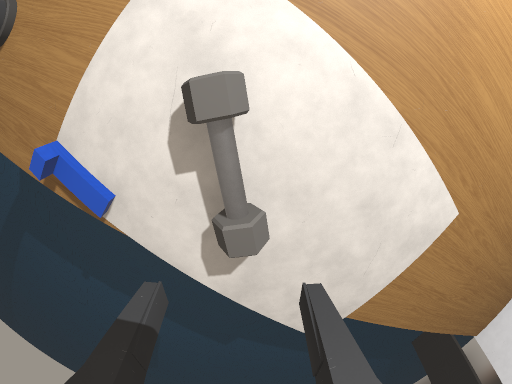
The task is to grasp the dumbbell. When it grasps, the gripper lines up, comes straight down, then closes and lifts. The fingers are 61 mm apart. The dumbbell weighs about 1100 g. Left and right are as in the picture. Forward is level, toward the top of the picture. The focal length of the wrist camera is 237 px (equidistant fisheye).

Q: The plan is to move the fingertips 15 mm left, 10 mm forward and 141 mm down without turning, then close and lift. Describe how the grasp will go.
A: It slips out of the fingers as they lift.

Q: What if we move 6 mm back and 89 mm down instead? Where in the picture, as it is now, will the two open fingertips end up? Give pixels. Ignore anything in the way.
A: (200, 212) and (279, 212)

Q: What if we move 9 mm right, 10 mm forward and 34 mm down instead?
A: (194, 233) and (307, 232)

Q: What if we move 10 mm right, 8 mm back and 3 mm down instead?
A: (190, 300) and (317, 298)

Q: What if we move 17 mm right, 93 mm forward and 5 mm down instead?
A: (180, 58) and (367, 63)

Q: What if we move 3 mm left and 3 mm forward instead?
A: (157, 287) and (294, 289)

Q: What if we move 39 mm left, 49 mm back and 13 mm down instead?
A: (134, 321) and (224, 330)

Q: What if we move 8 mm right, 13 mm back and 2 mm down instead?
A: (187, 308) and (312, 307)
